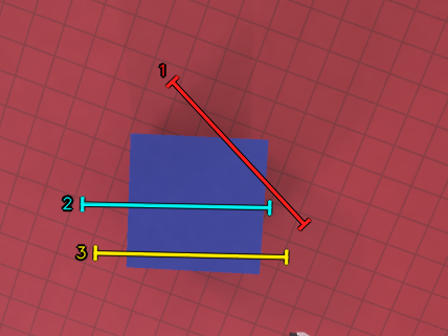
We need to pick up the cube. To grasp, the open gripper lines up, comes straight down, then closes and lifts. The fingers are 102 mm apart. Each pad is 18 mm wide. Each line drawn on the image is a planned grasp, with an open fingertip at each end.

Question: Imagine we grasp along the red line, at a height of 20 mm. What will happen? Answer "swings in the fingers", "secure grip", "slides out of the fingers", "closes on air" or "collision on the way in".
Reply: slides out of the fingers
